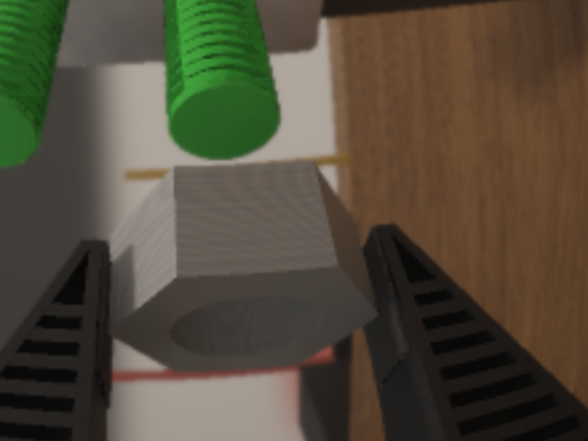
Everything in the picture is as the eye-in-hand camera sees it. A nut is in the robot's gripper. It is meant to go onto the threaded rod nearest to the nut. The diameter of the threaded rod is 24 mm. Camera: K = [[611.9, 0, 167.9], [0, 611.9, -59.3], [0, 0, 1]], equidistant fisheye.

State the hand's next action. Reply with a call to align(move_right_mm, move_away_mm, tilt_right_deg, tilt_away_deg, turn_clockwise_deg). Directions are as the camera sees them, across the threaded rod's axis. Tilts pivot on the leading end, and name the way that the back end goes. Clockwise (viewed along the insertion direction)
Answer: align(0.2, -4.8, 0, 0, 0)
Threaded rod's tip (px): (224, 125)
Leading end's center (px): (235, 229)
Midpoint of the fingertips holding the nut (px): (239, 263)
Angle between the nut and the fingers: 0°
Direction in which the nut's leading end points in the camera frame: [-0.02, -0.48, 0.88]
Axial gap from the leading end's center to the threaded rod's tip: 22.3 mm
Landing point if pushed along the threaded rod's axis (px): (225, 141)
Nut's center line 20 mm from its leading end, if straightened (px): (246, 327)
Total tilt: 0°
